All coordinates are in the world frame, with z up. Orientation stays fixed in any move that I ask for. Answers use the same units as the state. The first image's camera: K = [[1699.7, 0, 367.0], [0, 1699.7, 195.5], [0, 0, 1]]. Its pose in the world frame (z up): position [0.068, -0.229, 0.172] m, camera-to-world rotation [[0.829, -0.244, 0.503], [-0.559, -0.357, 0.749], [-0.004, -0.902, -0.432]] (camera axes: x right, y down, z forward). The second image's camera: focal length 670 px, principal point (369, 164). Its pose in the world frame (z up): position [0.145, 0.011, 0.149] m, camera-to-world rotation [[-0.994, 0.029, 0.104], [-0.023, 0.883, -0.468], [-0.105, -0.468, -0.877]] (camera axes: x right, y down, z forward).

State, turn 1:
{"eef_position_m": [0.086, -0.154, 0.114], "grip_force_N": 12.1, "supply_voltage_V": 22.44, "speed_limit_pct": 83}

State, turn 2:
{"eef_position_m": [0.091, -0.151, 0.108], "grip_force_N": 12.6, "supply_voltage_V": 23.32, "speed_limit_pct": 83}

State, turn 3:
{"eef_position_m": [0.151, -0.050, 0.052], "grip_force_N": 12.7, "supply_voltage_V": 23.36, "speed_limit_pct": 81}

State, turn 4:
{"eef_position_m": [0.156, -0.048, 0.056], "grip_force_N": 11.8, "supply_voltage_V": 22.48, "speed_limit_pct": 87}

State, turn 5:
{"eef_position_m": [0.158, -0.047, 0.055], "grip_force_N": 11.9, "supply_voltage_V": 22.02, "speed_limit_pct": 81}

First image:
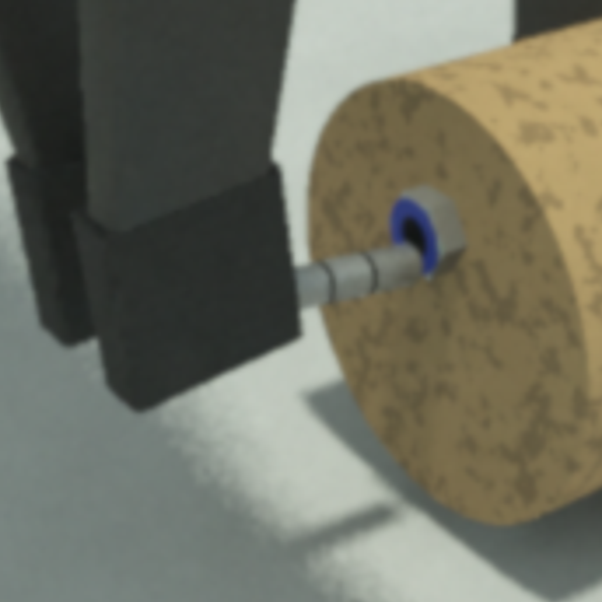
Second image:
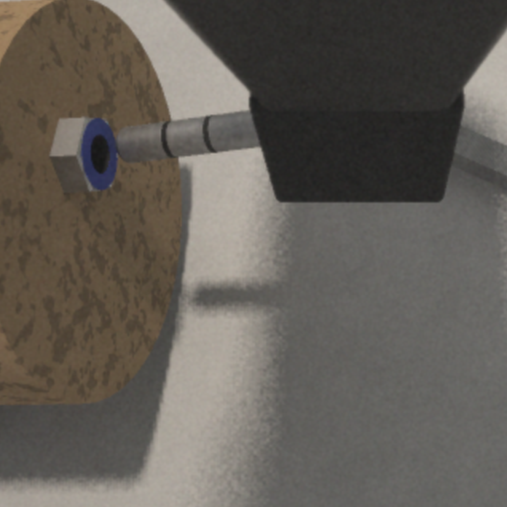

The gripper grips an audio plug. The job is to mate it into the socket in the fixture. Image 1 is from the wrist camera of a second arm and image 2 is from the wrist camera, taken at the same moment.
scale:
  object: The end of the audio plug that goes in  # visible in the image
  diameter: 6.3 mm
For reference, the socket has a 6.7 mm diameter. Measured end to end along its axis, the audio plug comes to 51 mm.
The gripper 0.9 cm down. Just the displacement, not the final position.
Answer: [0.000, 0.000, -0.009]

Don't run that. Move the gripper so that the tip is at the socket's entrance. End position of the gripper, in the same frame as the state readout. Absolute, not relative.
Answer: [0.160, -0.044, 0.058]

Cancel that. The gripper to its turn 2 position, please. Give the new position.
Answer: [0.091, -0.151, 0.108]
